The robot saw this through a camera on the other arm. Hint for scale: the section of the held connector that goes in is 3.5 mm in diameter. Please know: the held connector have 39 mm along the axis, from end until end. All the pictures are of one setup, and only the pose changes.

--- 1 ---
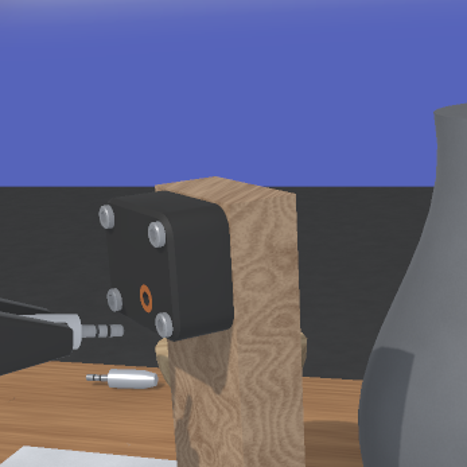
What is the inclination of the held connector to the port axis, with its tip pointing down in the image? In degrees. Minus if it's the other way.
10
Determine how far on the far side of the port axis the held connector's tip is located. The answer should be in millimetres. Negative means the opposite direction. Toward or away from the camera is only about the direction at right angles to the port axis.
5.9
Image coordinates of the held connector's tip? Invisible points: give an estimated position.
[122, 330]
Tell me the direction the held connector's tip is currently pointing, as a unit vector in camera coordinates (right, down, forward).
[0.90, -0.03, 0.44]

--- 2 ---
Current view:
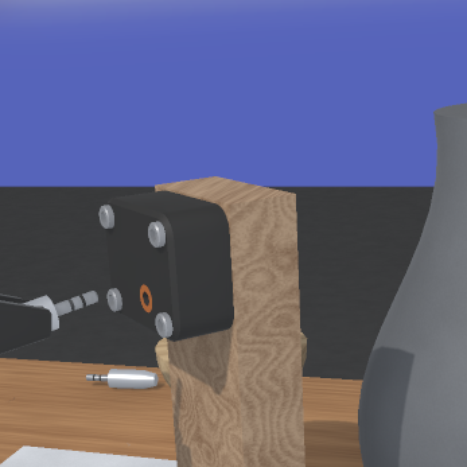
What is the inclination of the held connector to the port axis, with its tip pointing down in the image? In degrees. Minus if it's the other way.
-9
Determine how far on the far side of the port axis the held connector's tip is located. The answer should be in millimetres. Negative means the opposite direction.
6.5
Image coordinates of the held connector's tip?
[96, 295]
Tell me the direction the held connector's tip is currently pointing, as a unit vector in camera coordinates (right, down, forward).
[0.86, -0.36, 0.37]

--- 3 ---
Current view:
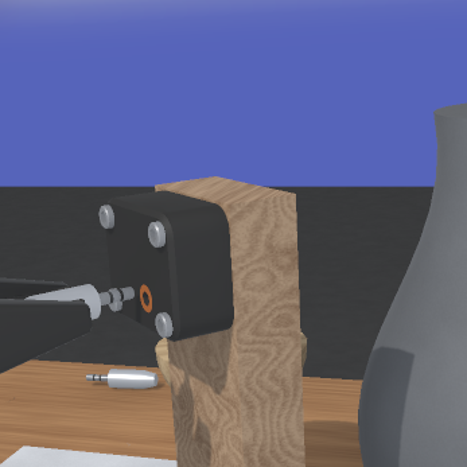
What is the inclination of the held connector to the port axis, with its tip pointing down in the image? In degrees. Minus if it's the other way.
-1
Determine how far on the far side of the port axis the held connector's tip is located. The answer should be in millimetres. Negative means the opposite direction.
3.8
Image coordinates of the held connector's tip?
[132, 292]
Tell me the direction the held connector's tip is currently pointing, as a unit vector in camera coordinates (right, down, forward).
[0.77, -0.22, 0.59]

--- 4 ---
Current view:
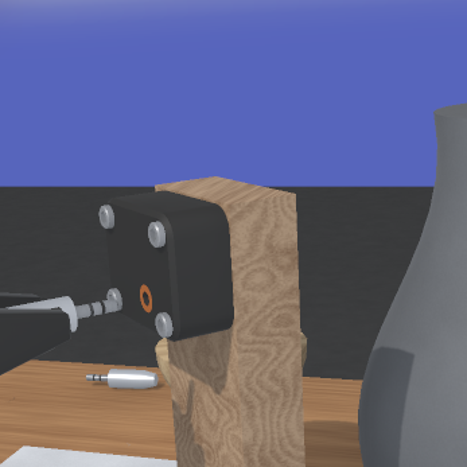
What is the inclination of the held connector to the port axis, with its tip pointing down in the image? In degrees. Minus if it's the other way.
0
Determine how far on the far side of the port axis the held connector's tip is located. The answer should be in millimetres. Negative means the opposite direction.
0.0
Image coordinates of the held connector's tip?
[116, 304]
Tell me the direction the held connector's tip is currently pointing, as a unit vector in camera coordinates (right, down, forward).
[0.87, -0.21, 0.45]

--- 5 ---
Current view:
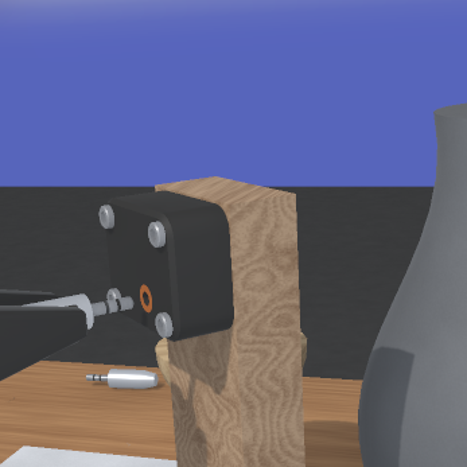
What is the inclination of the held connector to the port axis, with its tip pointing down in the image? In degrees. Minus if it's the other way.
0
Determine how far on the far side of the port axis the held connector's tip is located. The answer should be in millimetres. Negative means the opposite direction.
0.1
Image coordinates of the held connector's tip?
[131, 302]
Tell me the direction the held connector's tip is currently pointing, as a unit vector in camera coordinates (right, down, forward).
[0.87, -0.21, 0.45]

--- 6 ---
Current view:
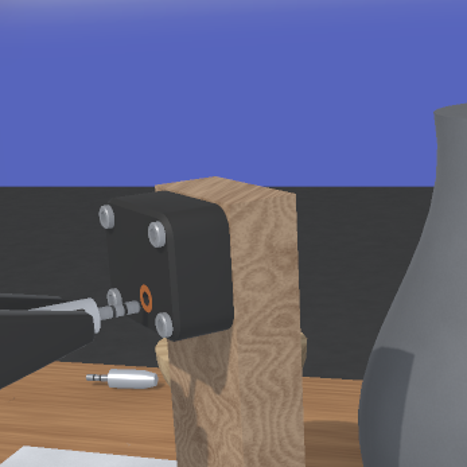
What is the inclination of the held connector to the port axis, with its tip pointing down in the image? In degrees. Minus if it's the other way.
0
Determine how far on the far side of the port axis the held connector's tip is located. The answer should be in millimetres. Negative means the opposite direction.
0.7
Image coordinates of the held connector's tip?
[138, 306]
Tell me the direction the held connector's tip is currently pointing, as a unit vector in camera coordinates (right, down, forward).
[0.87, -0.21, 0.45]

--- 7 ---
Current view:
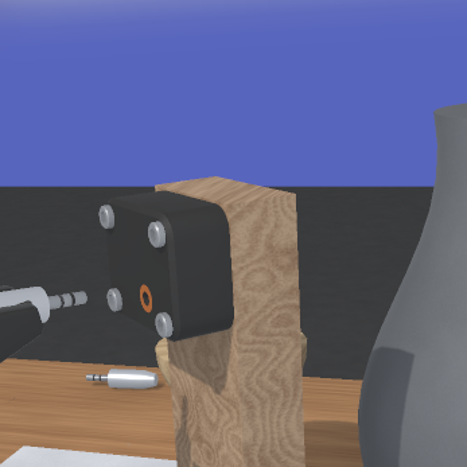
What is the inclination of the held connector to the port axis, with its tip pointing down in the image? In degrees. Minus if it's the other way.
1
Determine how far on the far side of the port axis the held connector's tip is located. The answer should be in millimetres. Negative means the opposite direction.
1.0
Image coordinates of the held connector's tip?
[85, 297]
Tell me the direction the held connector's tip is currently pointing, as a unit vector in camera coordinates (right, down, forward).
[0.78, -0.18, 0.60]

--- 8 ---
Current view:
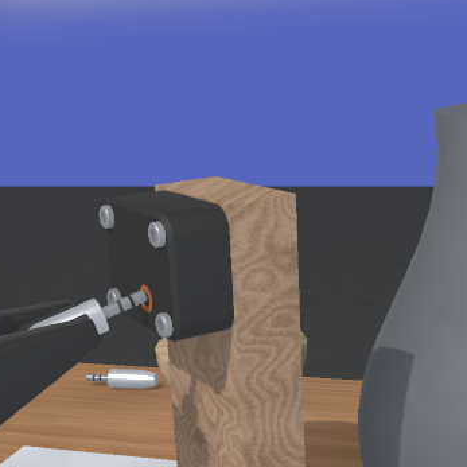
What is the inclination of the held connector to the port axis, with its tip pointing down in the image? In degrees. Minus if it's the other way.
-13
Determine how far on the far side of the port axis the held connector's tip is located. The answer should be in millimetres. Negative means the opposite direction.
-1.9
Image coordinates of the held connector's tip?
[145, 294]
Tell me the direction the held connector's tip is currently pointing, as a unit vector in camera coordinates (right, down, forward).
[0.87, -0.42, 0.25]
